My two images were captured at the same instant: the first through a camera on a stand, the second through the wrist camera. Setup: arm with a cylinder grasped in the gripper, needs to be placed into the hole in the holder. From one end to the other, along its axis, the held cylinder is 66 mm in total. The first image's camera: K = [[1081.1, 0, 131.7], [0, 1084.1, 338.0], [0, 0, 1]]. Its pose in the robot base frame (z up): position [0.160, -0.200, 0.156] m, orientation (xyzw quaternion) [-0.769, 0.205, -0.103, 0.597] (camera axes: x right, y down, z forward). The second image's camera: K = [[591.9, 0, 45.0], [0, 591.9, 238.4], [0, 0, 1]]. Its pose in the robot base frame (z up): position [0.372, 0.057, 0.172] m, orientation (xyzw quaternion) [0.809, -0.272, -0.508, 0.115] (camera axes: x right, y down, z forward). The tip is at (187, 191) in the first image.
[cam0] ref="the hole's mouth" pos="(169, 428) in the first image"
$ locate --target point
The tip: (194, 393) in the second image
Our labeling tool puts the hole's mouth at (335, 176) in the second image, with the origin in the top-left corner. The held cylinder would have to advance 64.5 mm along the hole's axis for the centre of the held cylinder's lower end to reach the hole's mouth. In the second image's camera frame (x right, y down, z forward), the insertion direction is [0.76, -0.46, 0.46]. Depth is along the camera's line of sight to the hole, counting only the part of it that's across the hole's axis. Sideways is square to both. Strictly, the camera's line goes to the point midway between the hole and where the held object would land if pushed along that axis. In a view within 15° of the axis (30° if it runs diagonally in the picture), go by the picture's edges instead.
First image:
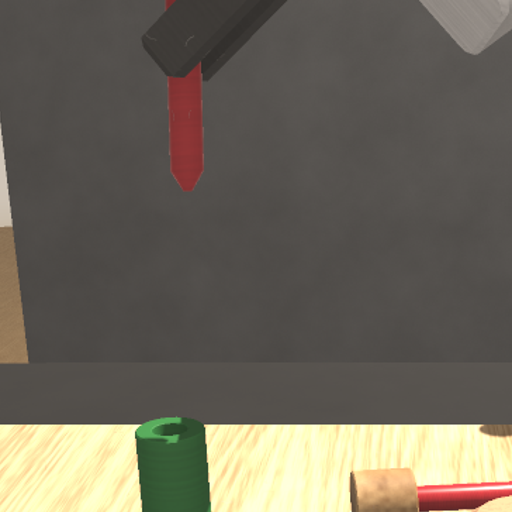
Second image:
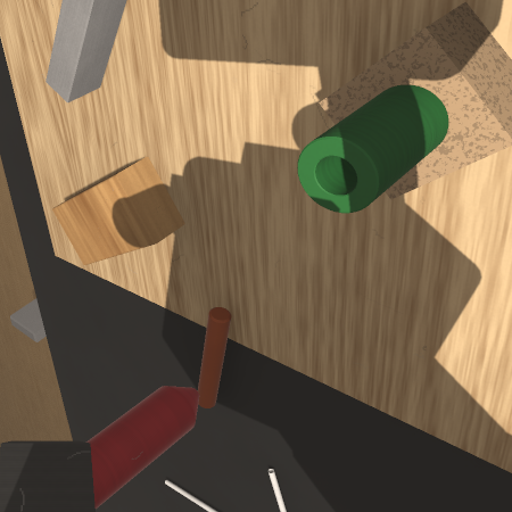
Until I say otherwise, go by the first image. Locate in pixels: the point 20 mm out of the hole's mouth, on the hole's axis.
(163, 357)
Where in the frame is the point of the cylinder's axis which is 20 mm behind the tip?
(185, 106)
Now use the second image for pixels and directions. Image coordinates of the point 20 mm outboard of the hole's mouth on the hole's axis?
(284, 215)
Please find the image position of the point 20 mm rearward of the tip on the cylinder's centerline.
(110, 459)
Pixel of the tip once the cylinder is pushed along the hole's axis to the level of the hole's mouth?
(384, 221)
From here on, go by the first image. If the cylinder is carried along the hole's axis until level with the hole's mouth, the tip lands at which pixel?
(206, 440)
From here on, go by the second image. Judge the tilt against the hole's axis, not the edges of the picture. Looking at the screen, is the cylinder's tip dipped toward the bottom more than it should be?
Yes
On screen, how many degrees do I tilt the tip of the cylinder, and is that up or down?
3°, up
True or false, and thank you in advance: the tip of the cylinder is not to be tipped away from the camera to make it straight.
True
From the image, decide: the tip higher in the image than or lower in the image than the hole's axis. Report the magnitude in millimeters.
Lower, 14.2 mm
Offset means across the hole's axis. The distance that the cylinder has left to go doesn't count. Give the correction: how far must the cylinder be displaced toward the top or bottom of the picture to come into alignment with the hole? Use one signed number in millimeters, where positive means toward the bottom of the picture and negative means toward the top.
-14.2 mm
